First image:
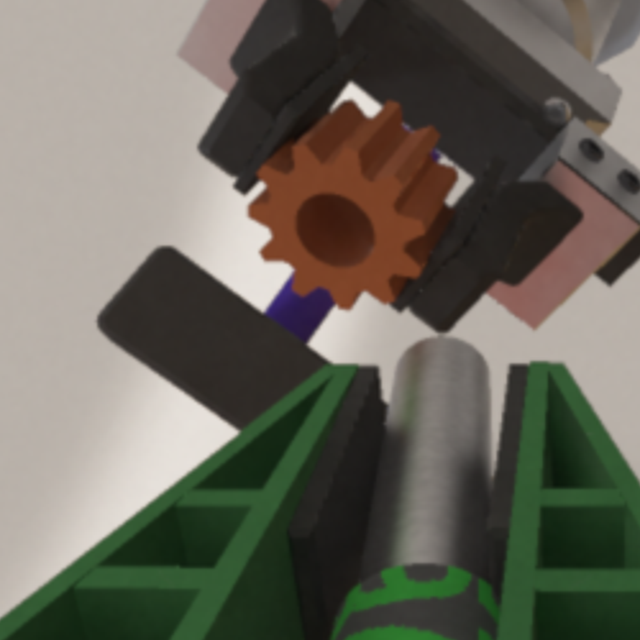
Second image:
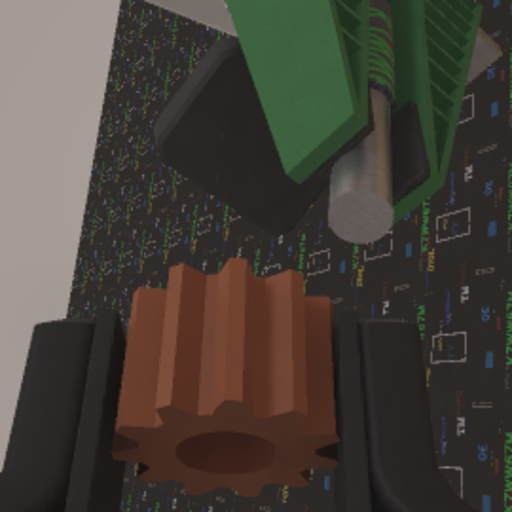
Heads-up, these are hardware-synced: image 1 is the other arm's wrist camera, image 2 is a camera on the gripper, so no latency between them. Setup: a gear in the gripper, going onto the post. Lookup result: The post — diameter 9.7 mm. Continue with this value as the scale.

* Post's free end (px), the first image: (442, 379)
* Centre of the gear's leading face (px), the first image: (334, 231)
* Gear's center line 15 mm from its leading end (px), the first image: (374, 182)
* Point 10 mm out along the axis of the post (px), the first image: (445, 335)
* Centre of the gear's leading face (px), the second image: (232, 319)
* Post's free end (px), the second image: (360, 217)
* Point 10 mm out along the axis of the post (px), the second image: (359, 258)
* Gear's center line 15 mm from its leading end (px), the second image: (227, 440)
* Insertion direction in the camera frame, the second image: [0.10, -0.56, 0.82]
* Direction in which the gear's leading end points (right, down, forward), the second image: [0.00, -0.77, 0.64]
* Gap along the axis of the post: 3.0 cm
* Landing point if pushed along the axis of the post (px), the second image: (261, 183)
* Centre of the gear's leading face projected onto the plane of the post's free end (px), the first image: (291, 333)
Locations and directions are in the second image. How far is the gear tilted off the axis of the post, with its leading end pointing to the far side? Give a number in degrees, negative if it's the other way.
-15
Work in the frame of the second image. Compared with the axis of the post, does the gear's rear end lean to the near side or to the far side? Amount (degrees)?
Far side, 15°
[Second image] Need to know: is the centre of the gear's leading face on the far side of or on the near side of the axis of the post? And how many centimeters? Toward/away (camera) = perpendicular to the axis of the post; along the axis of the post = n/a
Near side, 0.4 cm
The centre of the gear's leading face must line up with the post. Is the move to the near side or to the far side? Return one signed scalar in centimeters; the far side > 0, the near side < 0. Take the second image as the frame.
0.4
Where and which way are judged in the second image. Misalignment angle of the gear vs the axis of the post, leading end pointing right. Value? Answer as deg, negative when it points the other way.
-7
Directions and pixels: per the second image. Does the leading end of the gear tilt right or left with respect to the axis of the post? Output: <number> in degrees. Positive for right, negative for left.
-7
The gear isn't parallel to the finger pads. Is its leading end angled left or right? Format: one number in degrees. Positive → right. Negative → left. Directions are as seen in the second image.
0
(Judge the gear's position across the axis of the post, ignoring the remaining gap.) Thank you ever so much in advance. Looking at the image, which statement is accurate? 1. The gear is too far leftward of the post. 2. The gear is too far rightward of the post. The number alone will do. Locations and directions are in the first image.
1
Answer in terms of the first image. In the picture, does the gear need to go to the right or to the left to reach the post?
It needs to go to the right.
